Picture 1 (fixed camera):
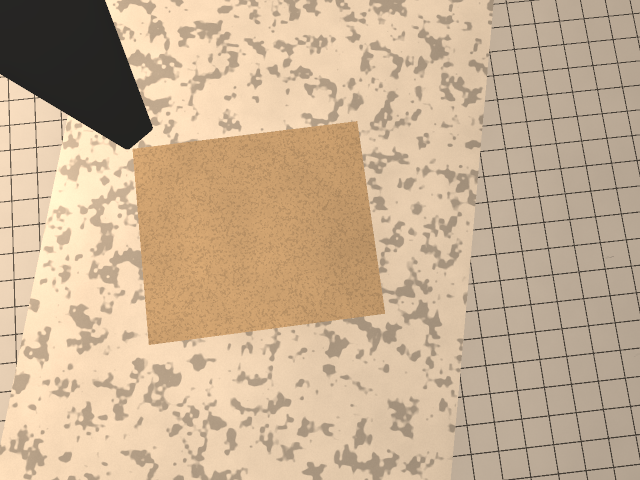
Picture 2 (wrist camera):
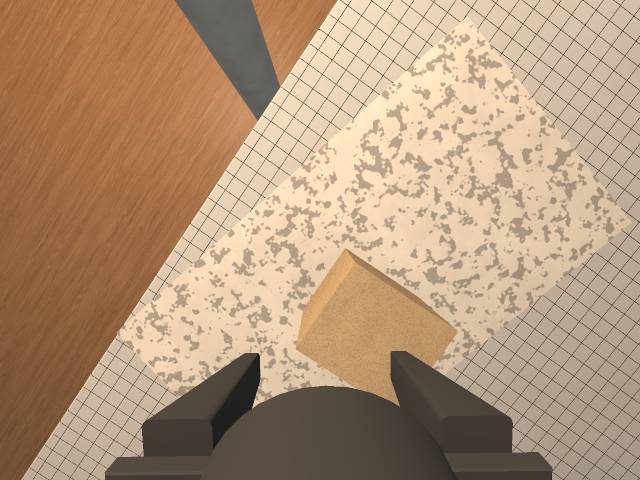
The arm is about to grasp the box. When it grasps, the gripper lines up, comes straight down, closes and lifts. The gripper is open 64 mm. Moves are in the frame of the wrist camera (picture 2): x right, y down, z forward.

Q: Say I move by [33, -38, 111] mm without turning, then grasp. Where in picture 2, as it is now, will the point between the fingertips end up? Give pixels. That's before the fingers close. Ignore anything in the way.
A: [360, 267]

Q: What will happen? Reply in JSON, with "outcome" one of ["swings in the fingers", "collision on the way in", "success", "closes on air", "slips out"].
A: {"outcome": "slips out"}
